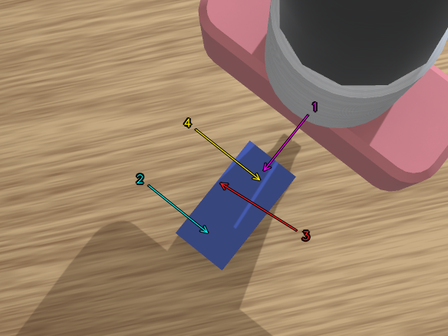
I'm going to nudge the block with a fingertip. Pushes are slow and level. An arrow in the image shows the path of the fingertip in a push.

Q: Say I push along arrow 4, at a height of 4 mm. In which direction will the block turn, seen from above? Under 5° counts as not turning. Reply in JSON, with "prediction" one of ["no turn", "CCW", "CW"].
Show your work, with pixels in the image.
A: The push goes from (195, 129) to (259, 179).
In the image, it goes mostly right.
The center of mass is at (236, 205).
The push's line passes above the center of mass.
Pushing right, above the center of mass, turns it clockwise.
Answer: {"prediction": "CW"}
